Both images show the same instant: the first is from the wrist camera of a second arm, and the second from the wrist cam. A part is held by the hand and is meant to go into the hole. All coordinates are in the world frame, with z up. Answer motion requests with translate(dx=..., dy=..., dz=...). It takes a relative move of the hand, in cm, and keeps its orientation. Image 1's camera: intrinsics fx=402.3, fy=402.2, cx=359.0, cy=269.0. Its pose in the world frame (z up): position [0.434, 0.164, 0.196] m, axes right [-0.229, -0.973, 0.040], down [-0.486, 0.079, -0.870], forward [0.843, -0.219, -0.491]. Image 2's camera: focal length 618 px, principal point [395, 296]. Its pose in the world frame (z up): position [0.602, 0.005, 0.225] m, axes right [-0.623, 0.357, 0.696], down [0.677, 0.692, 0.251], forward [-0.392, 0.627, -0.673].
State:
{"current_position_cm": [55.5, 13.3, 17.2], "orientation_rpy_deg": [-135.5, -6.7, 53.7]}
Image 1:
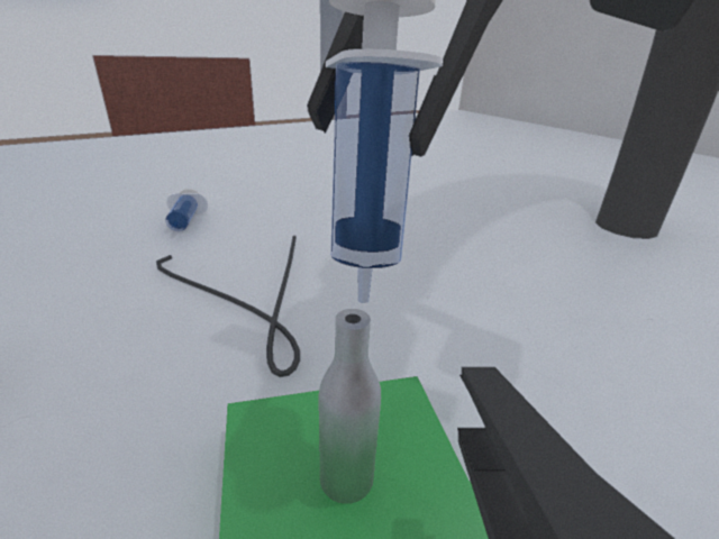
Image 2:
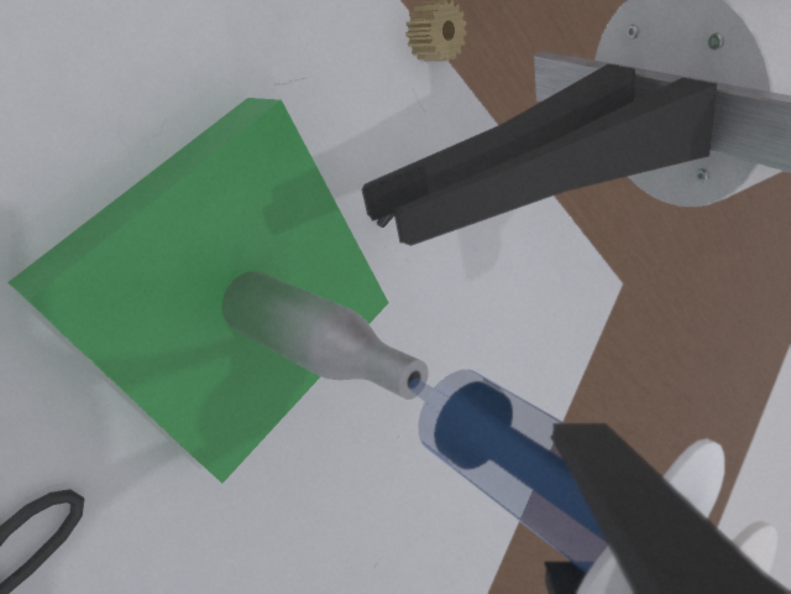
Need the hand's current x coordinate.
55.5

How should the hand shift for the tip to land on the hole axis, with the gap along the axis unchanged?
translate(dx=-0.3, dy=0.4, dz=0.0)
